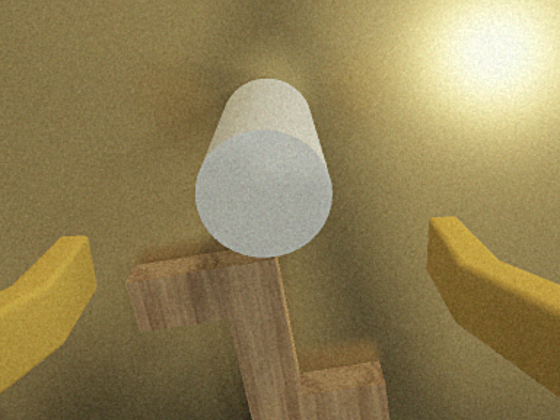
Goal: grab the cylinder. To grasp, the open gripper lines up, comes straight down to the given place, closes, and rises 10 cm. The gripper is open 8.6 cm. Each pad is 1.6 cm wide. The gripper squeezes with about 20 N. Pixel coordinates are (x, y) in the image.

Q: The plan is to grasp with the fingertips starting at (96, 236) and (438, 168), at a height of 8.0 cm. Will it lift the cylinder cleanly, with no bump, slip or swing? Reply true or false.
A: false
